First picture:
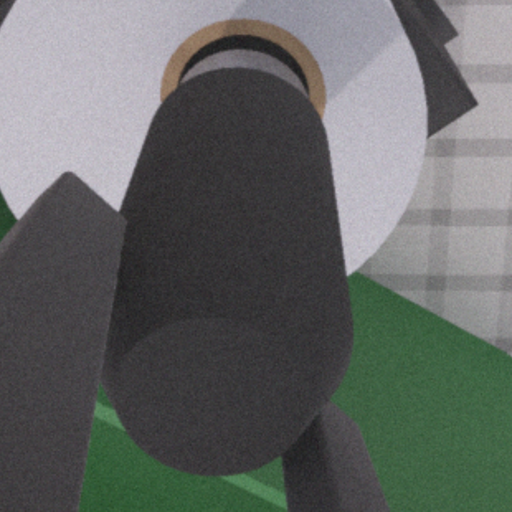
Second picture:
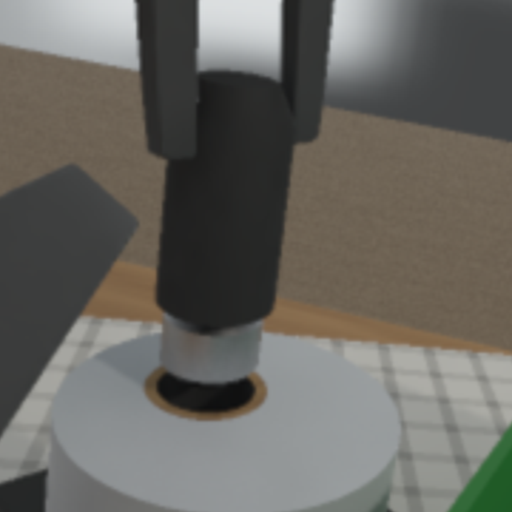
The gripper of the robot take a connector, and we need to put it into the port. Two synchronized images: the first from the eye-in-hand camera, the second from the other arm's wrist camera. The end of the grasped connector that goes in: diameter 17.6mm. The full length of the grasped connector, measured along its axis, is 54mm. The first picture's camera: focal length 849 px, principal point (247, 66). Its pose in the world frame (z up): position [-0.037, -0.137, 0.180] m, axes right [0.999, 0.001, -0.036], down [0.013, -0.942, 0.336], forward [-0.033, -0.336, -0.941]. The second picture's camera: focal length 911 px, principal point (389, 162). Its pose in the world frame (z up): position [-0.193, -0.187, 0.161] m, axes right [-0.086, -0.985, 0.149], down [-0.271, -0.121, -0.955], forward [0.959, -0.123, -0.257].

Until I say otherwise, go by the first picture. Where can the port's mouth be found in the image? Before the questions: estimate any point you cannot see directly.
(242, 98)
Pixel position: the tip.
(242, 107)
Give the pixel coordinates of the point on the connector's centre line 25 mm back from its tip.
(232, 199)
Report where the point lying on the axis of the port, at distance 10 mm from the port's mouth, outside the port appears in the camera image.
(239, 128)
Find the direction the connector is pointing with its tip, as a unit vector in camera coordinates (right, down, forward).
[0.03, -0.33, 0.94]
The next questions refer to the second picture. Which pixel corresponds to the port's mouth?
(206, 387)
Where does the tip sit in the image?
(208, 371)
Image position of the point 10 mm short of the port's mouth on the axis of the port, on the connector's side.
(211, 337)
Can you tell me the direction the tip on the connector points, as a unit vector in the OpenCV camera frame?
[-0.14, 0.96, 0.25]
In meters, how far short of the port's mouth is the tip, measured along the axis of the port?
0.0033 m
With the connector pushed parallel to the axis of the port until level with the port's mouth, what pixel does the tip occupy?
(206, 387)
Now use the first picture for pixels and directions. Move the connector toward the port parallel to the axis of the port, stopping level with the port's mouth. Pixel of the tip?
(243, 98)
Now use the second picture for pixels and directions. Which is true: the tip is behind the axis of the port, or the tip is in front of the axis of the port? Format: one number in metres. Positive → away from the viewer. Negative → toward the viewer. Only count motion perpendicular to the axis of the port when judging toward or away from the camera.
0.0000
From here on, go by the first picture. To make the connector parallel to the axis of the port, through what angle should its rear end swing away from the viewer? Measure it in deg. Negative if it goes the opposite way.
0.3
